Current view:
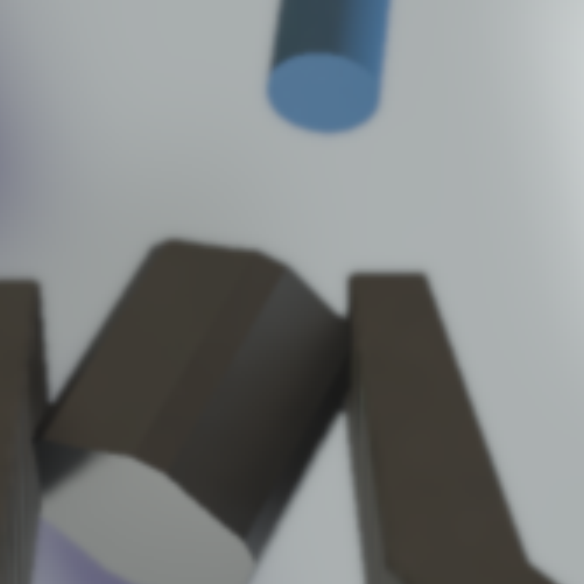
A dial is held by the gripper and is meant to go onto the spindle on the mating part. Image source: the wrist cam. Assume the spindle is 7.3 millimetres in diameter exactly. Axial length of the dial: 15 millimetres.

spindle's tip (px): (323, 95)
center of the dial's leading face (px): (253, 321)
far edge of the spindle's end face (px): (317, 133)
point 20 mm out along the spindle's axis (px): (289, 356)
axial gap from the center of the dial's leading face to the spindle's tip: 16 mm
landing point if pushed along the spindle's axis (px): (282, 122)
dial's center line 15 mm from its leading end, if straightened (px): (222, 539)
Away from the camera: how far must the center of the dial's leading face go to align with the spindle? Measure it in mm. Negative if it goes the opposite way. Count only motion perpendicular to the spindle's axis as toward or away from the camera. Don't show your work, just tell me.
-3
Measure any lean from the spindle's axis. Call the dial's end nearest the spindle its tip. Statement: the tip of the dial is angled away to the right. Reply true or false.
true
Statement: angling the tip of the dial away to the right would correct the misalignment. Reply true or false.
false
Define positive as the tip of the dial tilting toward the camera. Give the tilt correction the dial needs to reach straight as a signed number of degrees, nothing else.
-2.2
